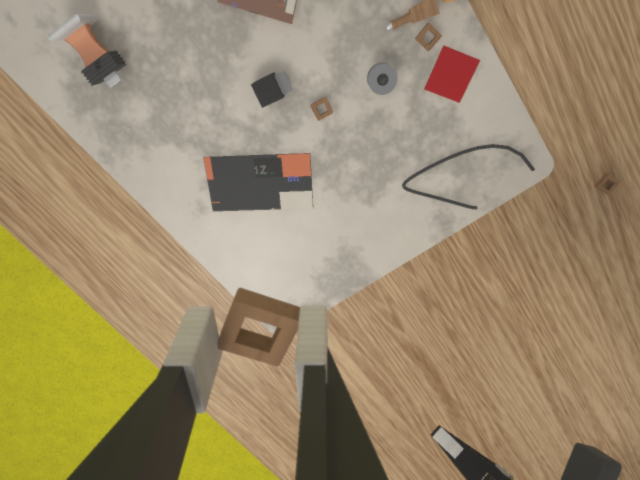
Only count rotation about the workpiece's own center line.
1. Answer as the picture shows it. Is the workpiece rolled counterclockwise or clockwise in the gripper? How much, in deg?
clockwise, 24 degrees
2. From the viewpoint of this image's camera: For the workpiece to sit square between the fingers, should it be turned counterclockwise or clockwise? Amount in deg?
counterclockwise, 24 degrees
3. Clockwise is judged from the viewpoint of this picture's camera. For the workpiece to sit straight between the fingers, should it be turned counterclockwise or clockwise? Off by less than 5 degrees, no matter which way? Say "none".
counterclockwise
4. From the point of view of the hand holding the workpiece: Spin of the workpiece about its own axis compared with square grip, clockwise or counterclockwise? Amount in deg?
clockwise, 24 degrees
